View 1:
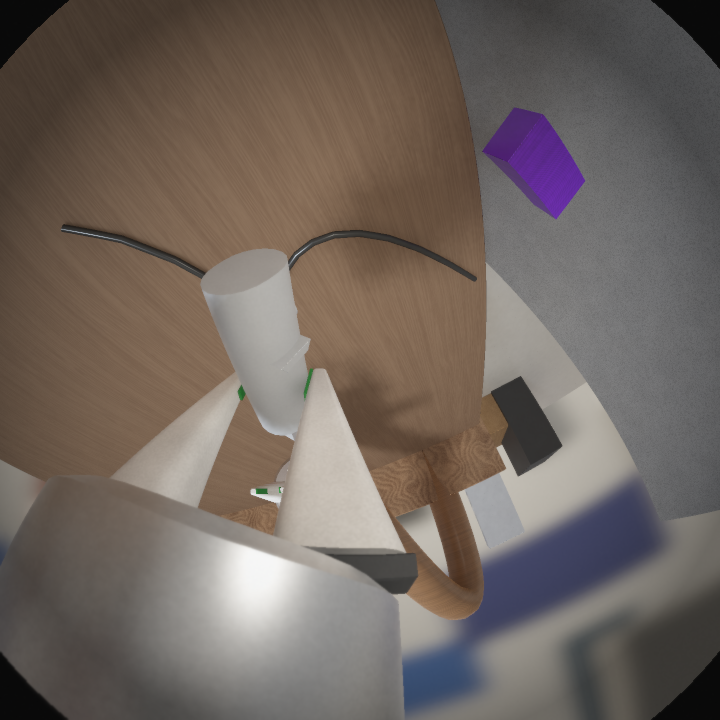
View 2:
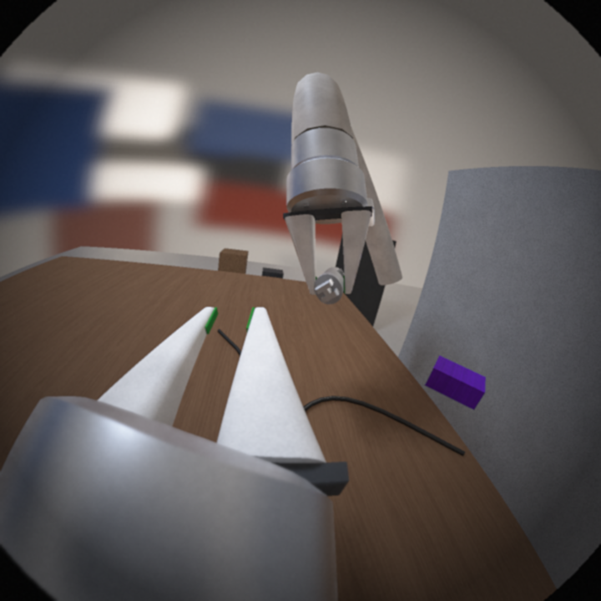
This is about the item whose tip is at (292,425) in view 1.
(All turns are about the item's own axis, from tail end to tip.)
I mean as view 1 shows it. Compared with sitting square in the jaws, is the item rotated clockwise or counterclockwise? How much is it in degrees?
clockwise, 28.5°

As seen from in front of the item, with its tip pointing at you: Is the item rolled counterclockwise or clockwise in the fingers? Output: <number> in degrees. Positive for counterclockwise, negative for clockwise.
28.5

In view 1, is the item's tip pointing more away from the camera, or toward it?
away
